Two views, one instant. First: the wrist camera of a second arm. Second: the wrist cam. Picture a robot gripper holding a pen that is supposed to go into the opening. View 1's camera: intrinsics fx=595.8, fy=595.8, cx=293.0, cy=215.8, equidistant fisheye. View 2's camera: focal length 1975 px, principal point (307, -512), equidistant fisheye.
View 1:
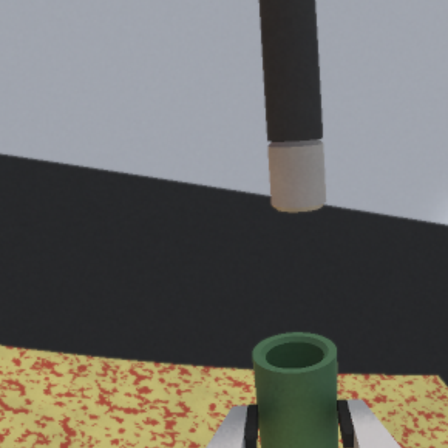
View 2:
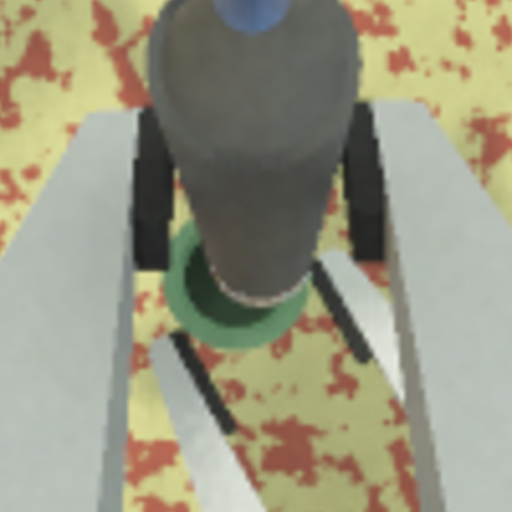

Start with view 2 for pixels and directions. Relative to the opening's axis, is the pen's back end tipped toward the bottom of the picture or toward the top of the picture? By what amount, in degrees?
3.9 degrees up

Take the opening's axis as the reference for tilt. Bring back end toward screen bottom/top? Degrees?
Toward screen bottom, 3.9°

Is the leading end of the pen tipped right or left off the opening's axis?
Right

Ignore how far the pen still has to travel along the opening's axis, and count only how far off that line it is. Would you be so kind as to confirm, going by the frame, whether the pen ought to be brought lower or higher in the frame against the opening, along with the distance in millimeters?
Lower, 2.0 mm

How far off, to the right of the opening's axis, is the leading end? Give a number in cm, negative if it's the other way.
0.15

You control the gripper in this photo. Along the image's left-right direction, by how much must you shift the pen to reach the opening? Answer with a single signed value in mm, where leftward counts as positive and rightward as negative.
+1.5 mm

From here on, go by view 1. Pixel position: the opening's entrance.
(294, 351)

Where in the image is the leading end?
(299, 207)

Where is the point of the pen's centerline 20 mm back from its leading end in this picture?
(293, 100)

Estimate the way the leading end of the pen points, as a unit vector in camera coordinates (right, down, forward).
[0.06, 0.98, 0.19]

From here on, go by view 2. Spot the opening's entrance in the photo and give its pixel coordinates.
(236, 277)

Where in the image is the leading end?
(260, 256)

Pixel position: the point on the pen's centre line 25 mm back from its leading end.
(260, 232)

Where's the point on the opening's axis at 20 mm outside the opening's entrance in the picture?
(242, 276)

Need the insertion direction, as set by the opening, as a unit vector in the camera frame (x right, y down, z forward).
[-0.07, 0.39, 0.92]

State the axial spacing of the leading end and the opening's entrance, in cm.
2.96

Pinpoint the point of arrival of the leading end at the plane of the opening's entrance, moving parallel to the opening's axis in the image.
(249, 261)

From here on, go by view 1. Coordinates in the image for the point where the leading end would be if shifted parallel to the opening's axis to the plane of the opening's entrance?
(305, 348)

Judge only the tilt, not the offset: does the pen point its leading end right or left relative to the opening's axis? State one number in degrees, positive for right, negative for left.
0.5

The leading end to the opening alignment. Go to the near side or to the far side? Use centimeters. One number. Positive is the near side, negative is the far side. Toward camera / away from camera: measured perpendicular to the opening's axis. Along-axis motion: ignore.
0.10

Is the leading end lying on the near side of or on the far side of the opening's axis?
Far side

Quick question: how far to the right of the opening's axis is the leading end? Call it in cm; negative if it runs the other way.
0.23

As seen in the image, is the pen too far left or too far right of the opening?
Too far right
